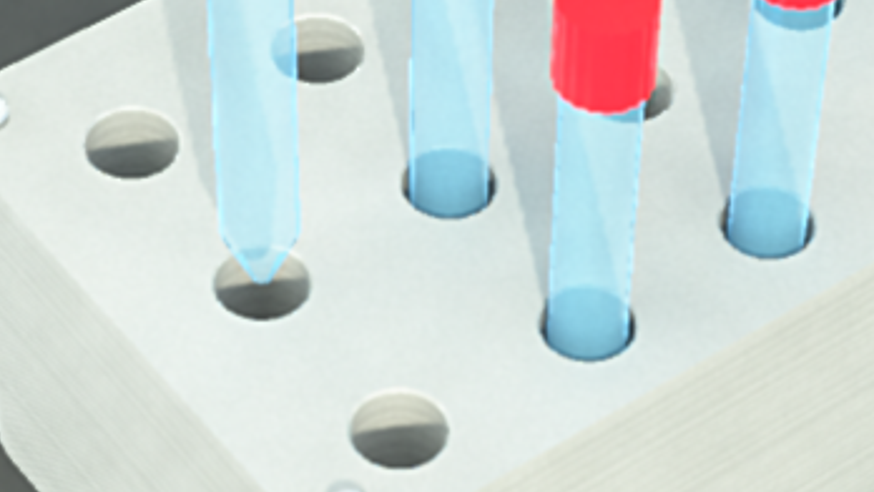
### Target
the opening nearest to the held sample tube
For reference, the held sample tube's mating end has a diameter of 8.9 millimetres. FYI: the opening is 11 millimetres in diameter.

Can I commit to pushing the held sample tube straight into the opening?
Yes. It's lined up and straight, so guide it straight in.
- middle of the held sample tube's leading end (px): (262, 276)
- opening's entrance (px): (262, 282)
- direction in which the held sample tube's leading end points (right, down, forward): [-0.06, 0.58, 0.81]
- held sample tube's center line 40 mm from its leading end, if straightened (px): (251, 21)
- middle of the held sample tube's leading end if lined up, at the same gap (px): (262, 276)
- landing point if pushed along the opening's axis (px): (262, 282)
